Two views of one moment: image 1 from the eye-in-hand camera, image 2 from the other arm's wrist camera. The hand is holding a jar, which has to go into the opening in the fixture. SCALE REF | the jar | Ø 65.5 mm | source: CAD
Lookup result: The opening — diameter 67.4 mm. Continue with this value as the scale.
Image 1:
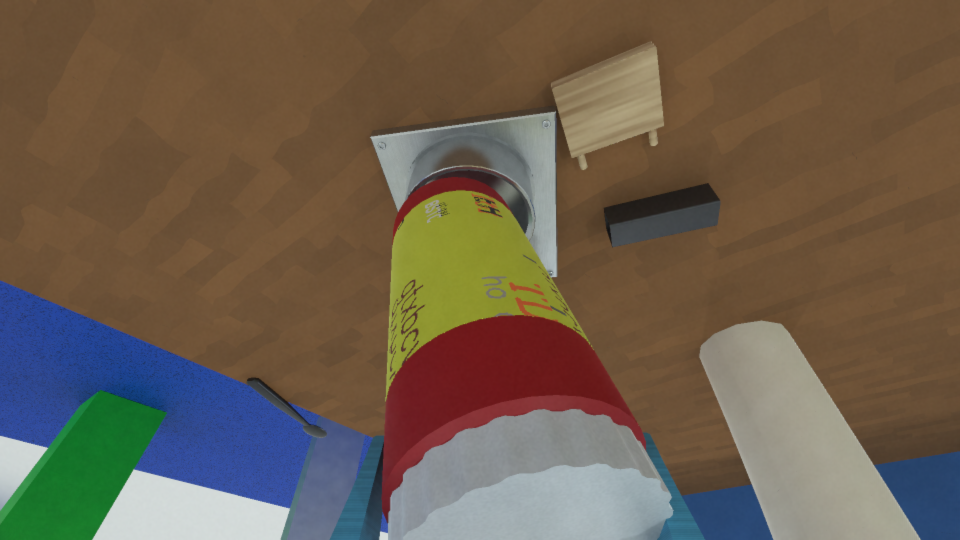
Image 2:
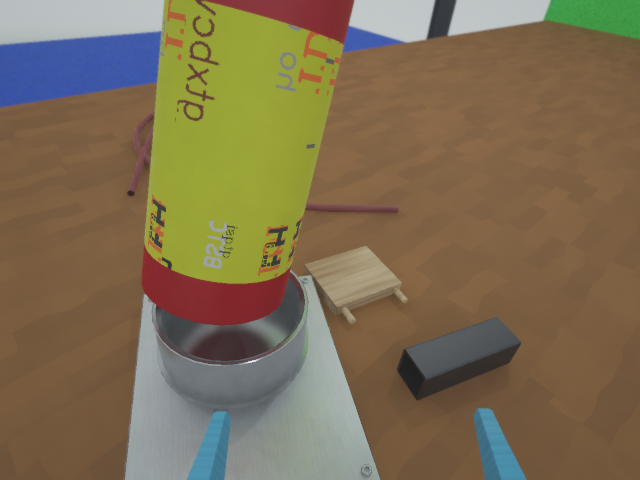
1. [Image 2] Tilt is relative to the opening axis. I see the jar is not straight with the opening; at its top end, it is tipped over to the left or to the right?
It is tipped to the right.

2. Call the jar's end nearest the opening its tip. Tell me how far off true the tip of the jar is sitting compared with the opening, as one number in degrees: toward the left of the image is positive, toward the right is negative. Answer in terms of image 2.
12°

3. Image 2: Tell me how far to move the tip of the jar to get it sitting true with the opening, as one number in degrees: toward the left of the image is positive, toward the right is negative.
-12°

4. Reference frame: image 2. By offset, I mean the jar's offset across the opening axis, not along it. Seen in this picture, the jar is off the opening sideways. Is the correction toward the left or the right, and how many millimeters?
Toward the right, 7 mm

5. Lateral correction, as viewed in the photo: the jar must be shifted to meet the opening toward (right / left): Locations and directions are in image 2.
Right

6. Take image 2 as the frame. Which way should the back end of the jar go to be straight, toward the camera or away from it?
Toward the camera, by 13°.

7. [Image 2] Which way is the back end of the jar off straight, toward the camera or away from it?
Away from the camera, by 13°.

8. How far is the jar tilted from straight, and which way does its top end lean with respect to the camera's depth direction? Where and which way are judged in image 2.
13 degrees, top end away from the camera
